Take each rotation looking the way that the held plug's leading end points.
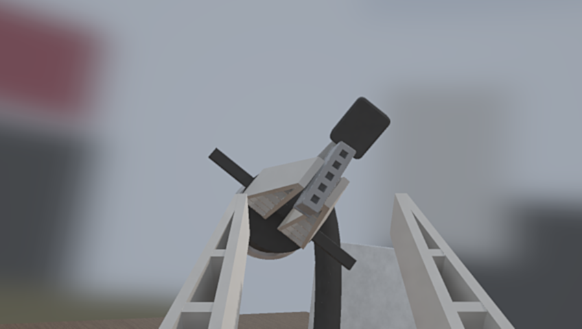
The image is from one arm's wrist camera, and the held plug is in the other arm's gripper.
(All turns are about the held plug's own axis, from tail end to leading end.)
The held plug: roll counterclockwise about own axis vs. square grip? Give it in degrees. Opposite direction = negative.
-5

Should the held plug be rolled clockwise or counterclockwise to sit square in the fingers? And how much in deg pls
counterclockwise, 5 degrees
